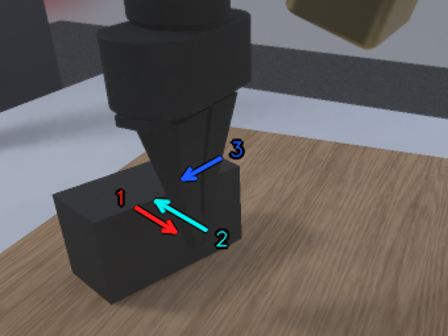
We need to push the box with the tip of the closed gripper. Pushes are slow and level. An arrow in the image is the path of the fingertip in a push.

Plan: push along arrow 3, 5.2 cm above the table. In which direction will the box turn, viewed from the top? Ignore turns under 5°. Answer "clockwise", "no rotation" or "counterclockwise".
no rotation
